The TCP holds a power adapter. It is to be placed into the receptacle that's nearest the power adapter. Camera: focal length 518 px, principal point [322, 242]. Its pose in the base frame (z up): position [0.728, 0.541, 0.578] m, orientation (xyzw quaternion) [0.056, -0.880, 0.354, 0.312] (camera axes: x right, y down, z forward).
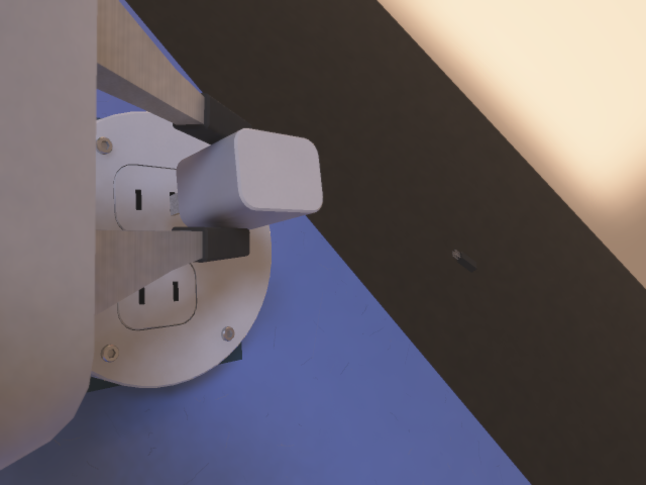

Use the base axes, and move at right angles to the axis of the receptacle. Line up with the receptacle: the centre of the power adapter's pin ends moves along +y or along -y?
-y
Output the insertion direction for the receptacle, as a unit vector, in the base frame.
[0.22, -0.50, -0.84]
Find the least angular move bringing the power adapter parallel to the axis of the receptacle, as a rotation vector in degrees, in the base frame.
[-4, -4, 2]
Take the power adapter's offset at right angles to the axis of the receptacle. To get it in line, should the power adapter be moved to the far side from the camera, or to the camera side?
To the camera side, 3.1 mm.
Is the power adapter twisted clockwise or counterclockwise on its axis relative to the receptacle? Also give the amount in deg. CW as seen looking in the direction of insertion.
0.0°
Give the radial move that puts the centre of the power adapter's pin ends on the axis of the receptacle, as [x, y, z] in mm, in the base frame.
[4.7, -1.0, 1.8]
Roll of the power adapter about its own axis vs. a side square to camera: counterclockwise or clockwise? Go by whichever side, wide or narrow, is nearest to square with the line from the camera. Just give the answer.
Clockwise
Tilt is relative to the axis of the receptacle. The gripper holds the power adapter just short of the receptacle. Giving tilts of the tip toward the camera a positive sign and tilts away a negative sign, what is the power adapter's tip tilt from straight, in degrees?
-1.7°
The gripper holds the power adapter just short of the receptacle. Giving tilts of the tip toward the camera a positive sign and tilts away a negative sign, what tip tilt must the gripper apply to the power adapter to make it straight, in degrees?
+1.7°
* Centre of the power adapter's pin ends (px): [189, 206]
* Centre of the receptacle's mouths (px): [156, 200]
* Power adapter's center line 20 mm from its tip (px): [222, 194]
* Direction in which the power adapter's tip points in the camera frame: [-0.69, 0.14, 0.71]
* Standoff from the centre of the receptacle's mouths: 14.2 mm
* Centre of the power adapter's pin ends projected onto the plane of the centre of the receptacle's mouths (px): [166, 211]
